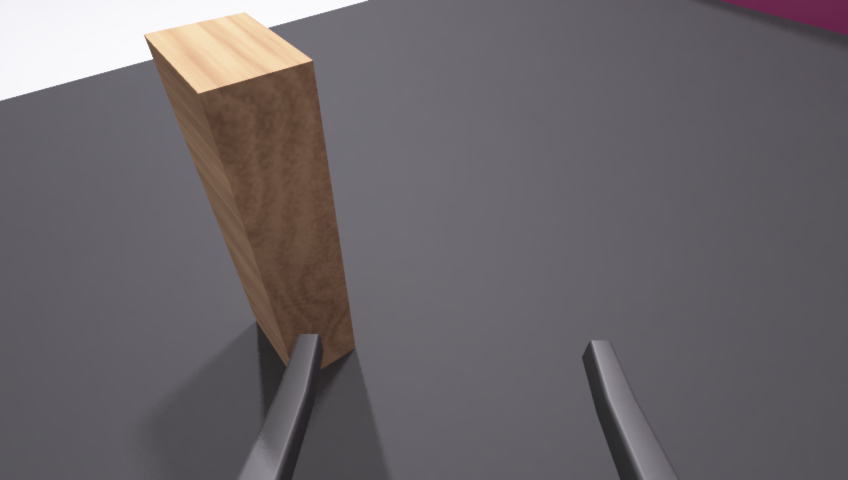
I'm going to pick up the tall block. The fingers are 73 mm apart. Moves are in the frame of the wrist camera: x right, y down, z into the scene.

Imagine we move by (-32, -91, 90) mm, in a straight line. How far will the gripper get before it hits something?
About 30 mm

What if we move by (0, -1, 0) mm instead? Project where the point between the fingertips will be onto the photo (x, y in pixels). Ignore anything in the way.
(453, 341)

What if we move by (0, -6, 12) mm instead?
(451, 319)
